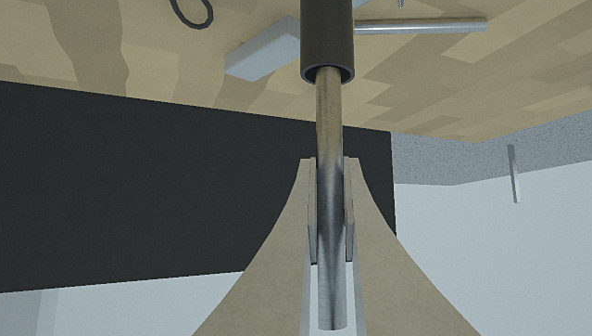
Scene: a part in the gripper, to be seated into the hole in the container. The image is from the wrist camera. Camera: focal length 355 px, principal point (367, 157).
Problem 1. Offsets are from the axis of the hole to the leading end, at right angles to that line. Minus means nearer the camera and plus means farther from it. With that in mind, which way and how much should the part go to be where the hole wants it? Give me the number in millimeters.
+3.1 mm

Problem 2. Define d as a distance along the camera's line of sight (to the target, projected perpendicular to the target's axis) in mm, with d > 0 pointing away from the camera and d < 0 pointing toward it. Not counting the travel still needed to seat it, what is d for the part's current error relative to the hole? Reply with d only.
-3.1

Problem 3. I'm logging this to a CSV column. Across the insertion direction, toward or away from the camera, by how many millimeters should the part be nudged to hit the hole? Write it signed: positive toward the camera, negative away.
-3.1
